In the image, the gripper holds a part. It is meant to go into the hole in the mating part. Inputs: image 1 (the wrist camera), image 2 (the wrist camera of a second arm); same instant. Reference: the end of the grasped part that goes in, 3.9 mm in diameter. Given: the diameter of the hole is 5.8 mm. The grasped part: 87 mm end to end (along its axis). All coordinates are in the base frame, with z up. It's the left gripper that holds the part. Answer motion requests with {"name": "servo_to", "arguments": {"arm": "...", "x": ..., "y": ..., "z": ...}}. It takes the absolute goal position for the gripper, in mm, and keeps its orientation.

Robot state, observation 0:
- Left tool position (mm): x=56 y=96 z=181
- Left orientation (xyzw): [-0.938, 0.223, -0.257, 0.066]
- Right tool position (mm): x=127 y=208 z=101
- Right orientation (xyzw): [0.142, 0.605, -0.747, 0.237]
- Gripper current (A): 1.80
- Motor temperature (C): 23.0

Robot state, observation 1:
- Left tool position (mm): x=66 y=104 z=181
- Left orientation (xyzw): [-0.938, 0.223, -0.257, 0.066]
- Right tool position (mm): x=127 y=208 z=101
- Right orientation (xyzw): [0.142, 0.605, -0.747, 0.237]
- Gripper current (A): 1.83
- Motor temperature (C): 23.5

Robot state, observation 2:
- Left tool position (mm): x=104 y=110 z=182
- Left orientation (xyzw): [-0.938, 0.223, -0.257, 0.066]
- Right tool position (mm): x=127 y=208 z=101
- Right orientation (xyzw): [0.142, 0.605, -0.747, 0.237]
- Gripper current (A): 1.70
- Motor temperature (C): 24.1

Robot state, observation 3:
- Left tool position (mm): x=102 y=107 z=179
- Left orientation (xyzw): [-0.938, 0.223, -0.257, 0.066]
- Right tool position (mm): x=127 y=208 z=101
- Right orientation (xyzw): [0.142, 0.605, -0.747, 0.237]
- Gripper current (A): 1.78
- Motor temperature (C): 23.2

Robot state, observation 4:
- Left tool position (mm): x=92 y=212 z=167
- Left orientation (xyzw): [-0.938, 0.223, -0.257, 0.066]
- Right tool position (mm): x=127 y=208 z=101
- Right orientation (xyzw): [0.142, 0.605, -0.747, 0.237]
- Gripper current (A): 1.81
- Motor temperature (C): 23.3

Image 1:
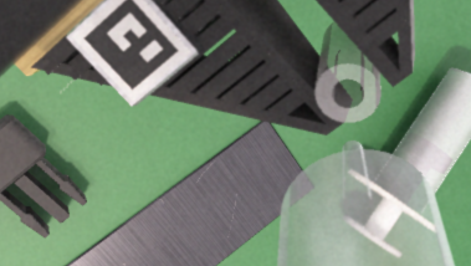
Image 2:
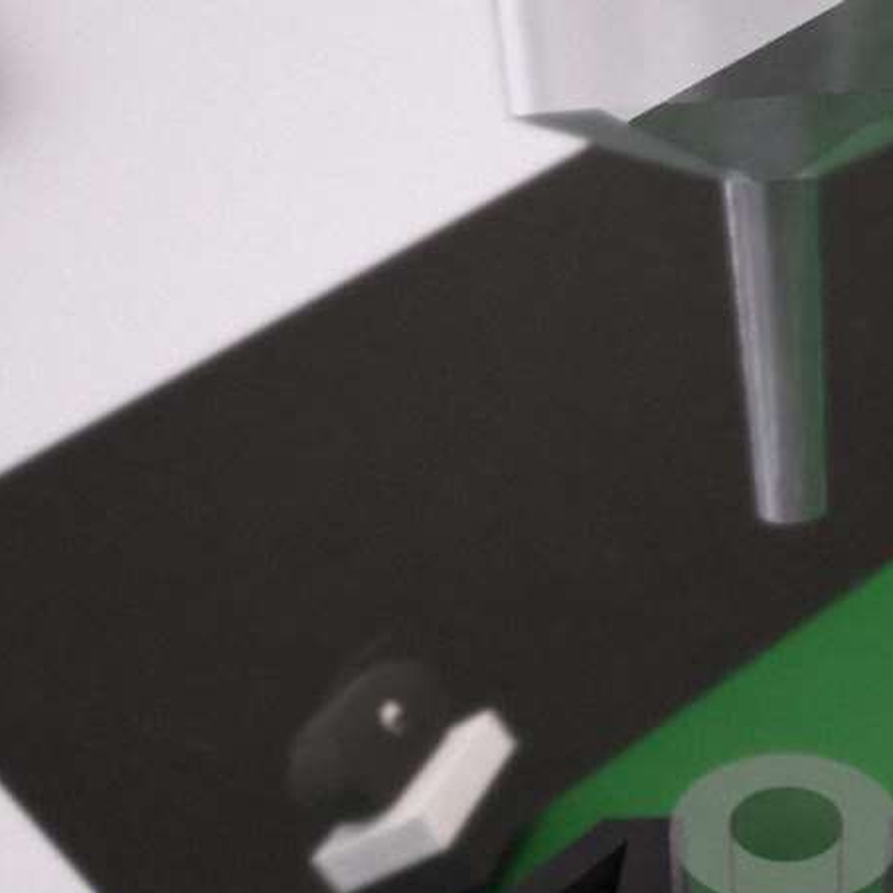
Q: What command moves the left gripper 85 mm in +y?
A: {"name": "servo_to", "arguments": {"arm": "left", "x": 92, "y": 297, "z": 167}}
